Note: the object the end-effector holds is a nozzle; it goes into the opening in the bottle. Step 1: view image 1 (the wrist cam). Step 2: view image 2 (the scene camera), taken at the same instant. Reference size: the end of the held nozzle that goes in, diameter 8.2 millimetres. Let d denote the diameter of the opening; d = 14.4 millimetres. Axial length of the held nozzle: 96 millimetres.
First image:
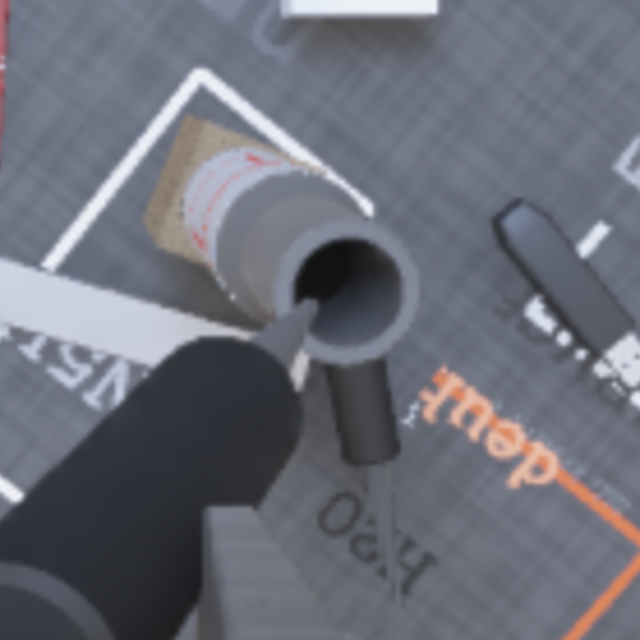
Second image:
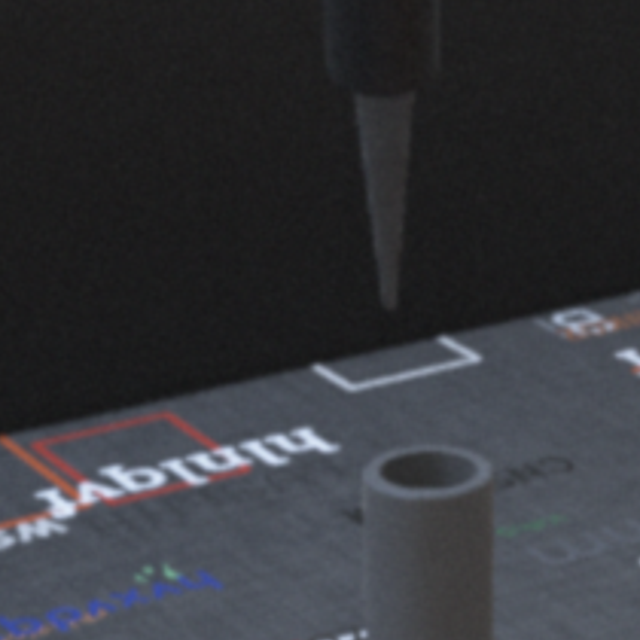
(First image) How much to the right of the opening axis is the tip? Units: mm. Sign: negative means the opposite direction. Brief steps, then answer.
Tip at (310, 305), opening at (347, 293)
Gap along the axis ≈ 28.1 mm
Pushed straight in, it lands at (280, 275)
Its miss has a component of 68.2 px to the left
Scale that way ≈ 7.82 px/mm
Offset = 68.2 / 7.82 = 8.7 mm
Answer: -8.7

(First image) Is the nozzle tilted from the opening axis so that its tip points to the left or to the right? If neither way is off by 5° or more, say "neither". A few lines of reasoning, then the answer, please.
Tip at (310, 305)
50 mm back along its center line: (196, 445)
If it were straight, that would be at (394, 387)
The difference has a component of 190.9 px to the left
At about 11.91 px/mm, that's 190.9 / 11.91 = 16.0 mm
Its back end leans asin(16.0 / 50) = 19° that way, so its tip points to the right
Answer: Right

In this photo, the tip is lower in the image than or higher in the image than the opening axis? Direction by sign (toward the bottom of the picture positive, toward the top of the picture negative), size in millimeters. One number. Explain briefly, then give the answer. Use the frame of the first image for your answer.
Tip at (310, 305), opening at (347, 293)
Gap along the axis ≈ 28.1 mm
Pushed straight in, it lands at (280, 275)
Its miss has a component of 17.3 px toward the top of the picture
Scale that way ≈ 7.78 px/mm
Offset = 17.3 / 7.78 = 2.2 mm
Answer: -2.2

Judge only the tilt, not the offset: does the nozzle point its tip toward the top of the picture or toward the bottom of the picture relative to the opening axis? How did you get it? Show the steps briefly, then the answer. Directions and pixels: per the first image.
Tip at (310, 305)
50 mm back along its center line: (196, 445)
If it were straight, that would be at (394, 387)
The difference has a component of 66.1 px toward the bottom of the picture
At about 11.66 px/mm, that's 66.1 / 11.66 = 5.7 mm
Its back end leans asin(5.7 / 50) = 7° that way, so its tip points toward the top of the picture
Answer: Up
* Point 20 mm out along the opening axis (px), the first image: (375, 315)
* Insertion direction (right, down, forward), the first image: [0.01, -0.20, 0.98]
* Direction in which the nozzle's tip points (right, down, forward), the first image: [0.33, -0.30, 0.89]
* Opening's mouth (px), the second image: (428, 470)
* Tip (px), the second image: (389, 305)
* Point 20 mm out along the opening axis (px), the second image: (426, 340)
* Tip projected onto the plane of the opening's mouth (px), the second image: (392, 491)

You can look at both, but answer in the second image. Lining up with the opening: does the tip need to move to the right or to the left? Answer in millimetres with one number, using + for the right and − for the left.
5.2

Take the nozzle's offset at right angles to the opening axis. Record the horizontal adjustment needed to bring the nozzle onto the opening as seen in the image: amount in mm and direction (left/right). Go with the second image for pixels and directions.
5.2 mm right
